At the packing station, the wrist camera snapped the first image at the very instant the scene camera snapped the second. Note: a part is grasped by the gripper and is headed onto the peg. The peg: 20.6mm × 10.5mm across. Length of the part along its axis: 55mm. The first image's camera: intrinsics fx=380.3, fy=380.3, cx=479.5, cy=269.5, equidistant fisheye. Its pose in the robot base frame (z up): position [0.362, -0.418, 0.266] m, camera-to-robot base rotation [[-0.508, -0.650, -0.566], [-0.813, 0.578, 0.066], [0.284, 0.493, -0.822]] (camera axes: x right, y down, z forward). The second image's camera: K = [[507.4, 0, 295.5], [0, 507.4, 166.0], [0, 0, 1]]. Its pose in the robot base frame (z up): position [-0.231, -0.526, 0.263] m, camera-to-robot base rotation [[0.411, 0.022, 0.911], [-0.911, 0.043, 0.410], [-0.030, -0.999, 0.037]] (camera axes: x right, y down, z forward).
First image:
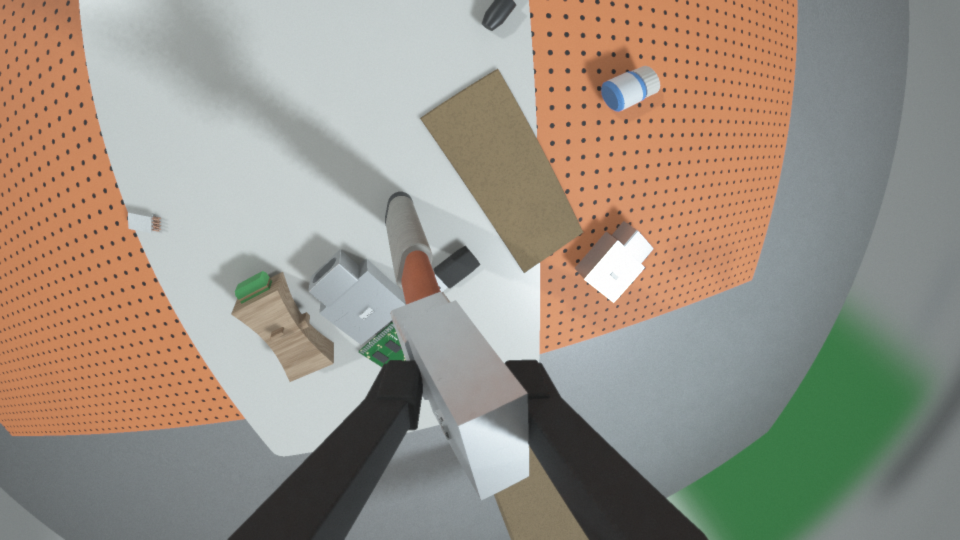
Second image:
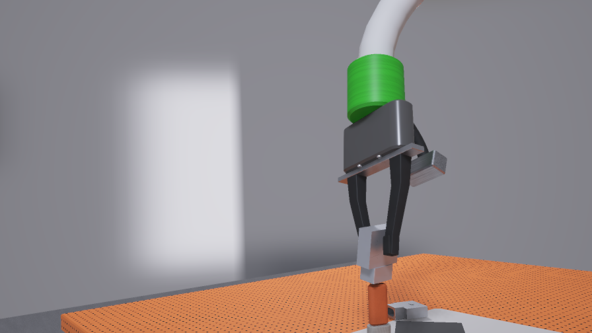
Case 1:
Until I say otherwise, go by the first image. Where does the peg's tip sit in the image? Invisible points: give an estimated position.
[430, 325]
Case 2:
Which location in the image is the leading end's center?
[425, 332]
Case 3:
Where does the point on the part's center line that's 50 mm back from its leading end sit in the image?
[492, 443]
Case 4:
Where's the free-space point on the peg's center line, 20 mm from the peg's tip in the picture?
[442, 363]
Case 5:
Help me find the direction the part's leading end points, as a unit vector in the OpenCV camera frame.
[-0.45, -0.47, 0.76]
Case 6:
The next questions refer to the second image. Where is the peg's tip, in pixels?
[377, 283]
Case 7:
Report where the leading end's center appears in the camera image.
[375, 279]
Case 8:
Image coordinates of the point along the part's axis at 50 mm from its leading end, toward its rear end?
[379, 231]
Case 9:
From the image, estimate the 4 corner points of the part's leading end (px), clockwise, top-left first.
[359, 278], [377, 274], [392, 279], [373, 284]
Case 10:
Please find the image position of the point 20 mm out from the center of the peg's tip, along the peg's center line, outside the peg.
[376, 264]
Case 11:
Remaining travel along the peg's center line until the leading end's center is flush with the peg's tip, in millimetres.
4 mm
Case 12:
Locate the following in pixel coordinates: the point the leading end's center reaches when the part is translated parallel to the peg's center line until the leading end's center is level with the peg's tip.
[376, 283]
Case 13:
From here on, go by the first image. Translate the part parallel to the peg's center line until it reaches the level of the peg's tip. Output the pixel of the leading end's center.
[423, 325]
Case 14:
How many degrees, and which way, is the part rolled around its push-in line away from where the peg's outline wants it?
23° counterclockwise.
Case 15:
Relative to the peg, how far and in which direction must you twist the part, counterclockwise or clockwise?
Twist it 23° clockwise.
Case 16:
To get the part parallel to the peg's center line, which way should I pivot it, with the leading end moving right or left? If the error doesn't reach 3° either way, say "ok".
Right
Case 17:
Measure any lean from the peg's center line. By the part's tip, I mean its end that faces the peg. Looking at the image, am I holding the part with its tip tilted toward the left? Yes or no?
Yes
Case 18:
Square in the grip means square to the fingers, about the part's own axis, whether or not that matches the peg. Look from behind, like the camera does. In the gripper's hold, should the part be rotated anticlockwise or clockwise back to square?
It should be rotated clockwise by 8 degrees.
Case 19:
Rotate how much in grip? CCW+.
-8°
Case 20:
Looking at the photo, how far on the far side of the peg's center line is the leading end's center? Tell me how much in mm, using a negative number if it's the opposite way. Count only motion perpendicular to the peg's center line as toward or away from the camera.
-1
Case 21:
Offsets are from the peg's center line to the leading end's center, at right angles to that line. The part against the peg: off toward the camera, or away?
toward the camera
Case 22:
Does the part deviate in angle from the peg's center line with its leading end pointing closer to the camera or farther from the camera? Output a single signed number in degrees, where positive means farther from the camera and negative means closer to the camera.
-2
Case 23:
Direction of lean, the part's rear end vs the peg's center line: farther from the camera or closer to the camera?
Farther
